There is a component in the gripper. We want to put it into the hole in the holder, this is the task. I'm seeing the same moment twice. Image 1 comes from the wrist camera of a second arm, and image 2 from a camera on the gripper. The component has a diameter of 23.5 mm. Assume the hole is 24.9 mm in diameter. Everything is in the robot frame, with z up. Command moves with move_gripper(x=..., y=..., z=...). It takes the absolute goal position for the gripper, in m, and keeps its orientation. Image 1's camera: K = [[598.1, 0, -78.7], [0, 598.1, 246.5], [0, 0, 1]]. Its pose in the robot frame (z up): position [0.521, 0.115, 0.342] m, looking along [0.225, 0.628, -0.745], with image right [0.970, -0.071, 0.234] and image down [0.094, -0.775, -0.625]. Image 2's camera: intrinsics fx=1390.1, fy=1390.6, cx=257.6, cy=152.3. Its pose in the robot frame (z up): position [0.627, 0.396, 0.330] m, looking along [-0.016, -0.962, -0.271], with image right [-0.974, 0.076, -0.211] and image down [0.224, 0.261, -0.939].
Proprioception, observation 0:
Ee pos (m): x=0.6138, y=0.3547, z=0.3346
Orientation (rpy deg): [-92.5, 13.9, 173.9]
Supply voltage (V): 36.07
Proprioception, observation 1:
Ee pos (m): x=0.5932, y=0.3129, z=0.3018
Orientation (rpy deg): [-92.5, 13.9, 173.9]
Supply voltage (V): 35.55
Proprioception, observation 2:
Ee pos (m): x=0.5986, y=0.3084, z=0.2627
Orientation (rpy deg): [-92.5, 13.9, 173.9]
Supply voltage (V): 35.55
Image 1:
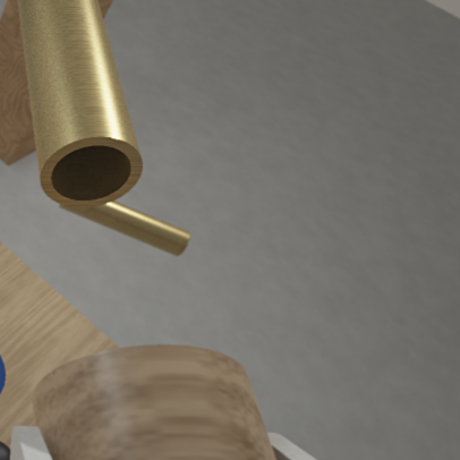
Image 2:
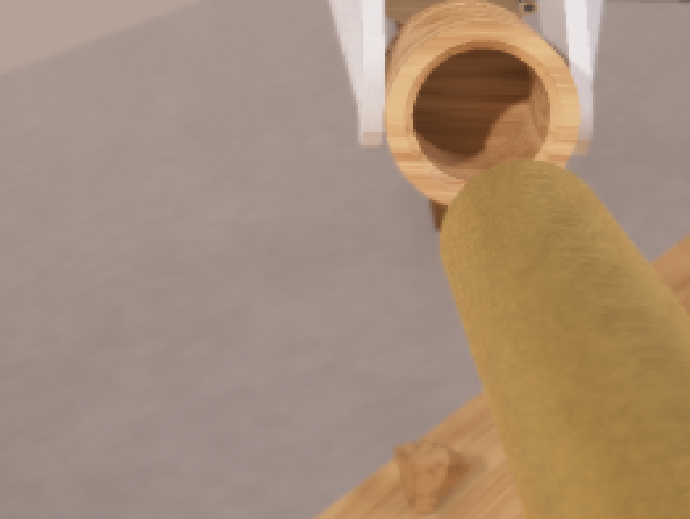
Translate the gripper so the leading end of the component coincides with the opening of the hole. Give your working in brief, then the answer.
Now at x=0.5986, y=0.3084, z=0.2627
Move by x=-0.0080, y=-0.0569, z=0.0020
x: 0.5986 - 0.0080 = 0.5906
y: 0.3084 - 0.0569 = 0.2515
z: 0.2627 + 0.0020 = 0.2647
=> move_gripper(x=0.5906, y=0.2515, z=0.2647)

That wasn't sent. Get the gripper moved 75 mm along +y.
move_gripper(x=0.5986, y=0.3834, z=0.2627)
